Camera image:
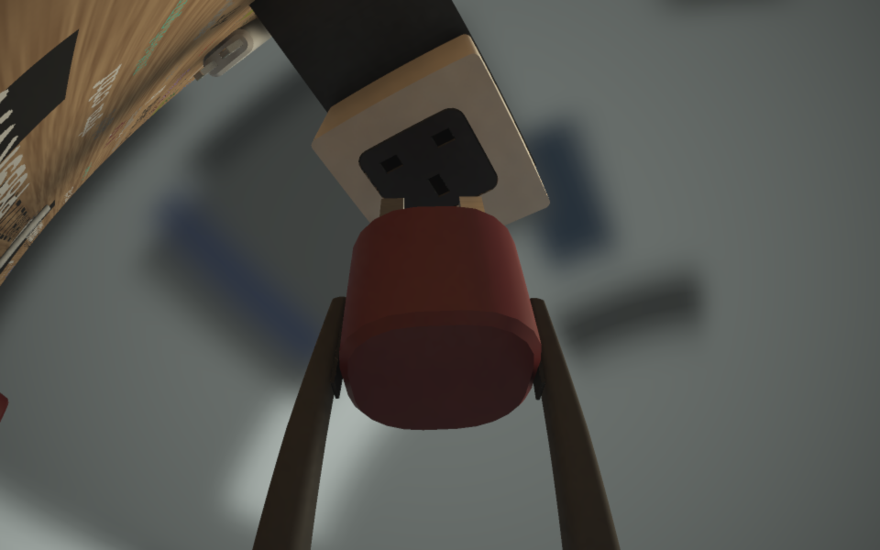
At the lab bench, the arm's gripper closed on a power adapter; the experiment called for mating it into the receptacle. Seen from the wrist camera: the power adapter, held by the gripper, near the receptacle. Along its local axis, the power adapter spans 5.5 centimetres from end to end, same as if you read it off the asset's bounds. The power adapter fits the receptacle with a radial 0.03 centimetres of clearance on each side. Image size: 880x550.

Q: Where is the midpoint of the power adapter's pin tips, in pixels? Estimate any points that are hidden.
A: (431, 228)

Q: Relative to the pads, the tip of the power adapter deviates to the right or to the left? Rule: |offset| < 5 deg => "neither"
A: neither

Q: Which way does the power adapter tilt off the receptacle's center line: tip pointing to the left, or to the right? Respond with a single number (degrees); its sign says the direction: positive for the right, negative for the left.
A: -1

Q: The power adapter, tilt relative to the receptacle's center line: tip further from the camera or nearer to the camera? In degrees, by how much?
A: nearer, 2 deg

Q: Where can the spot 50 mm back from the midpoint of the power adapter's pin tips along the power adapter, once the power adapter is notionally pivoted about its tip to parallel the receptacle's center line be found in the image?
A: (434, 364)

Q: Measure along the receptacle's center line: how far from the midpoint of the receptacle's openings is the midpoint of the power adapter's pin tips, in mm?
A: 41.5 mm

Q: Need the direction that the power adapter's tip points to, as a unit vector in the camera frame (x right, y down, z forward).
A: [-0.05, -0.69, 0.72]

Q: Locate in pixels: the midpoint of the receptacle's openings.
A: (429, 170)

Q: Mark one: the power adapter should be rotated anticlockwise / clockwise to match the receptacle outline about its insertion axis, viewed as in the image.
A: anticlockwise

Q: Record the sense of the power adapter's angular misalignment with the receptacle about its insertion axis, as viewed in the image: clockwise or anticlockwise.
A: clockwise

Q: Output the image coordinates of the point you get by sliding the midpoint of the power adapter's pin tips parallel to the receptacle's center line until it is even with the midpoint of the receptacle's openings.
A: (430, 164)

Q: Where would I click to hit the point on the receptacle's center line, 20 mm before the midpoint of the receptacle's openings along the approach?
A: (429, 198)

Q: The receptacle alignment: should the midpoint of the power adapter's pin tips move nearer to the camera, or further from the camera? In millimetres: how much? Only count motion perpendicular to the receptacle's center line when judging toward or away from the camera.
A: further, 2.8 mm

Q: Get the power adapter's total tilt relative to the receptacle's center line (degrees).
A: 2 deg
